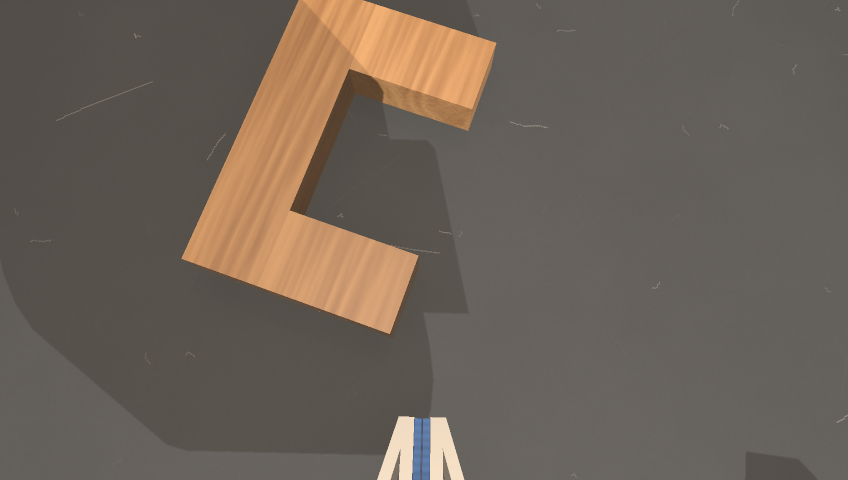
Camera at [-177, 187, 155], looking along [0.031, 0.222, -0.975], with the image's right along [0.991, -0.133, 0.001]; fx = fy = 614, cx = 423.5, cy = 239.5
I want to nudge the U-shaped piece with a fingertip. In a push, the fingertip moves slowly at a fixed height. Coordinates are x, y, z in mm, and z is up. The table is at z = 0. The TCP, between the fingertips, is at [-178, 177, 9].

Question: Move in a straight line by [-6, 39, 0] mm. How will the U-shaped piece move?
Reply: It slides along with almost no turn.
